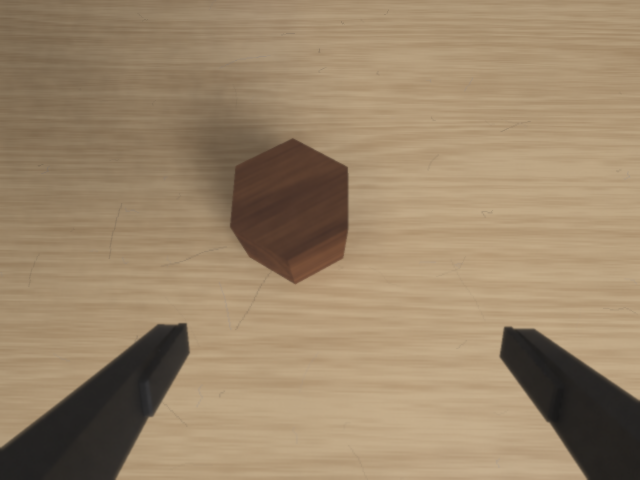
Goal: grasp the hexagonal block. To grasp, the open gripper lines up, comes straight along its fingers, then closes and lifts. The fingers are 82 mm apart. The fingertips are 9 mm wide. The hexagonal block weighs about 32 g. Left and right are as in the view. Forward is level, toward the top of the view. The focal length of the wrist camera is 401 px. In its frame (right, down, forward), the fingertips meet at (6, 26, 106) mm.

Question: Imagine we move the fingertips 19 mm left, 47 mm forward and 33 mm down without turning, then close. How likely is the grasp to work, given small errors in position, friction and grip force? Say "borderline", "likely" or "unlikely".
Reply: likely

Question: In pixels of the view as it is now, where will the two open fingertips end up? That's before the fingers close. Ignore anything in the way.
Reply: (178, 217) and (395, 219)

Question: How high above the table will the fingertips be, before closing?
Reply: 23 mm
